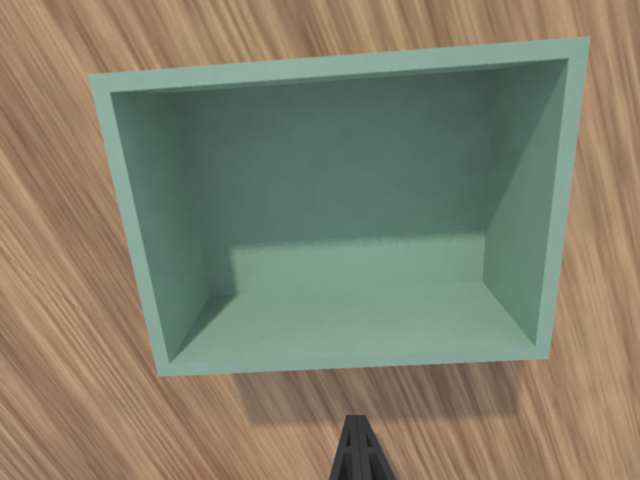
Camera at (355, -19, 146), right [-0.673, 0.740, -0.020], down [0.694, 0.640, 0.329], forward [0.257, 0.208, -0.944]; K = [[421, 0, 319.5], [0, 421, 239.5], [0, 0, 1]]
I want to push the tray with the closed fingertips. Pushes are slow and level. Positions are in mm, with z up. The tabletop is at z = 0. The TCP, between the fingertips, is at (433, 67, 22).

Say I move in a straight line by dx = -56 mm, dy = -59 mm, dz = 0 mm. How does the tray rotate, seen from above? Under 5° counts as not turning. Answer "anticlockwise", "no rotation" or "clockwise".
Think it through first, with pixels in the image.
The push goes from (355, 426) to (342, 213).
In the image, it goes mostly up.
The center of mass is at (339, 203). Projected to the push's height, it's at (340, 207).
The push's line passes through the center of mass.
Pushing up, through the center of mass, slides it with almost no turn.
Answer: no rotation
